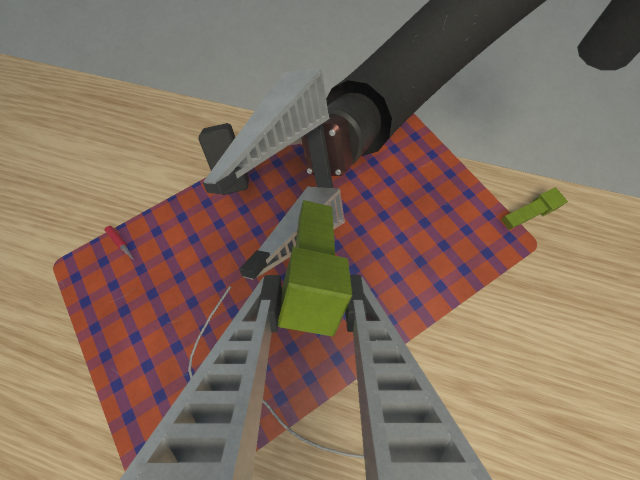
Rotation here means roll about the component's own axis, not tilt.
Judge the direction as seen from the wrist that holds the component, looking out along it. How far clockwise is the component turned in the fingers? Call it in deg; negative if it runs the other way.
15

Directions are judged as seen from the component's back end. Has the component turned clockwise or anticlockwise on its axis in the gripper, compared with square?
clockwise

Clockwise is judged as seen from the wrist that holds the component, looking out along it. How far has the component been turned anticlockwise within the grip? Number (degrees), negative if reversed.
-15
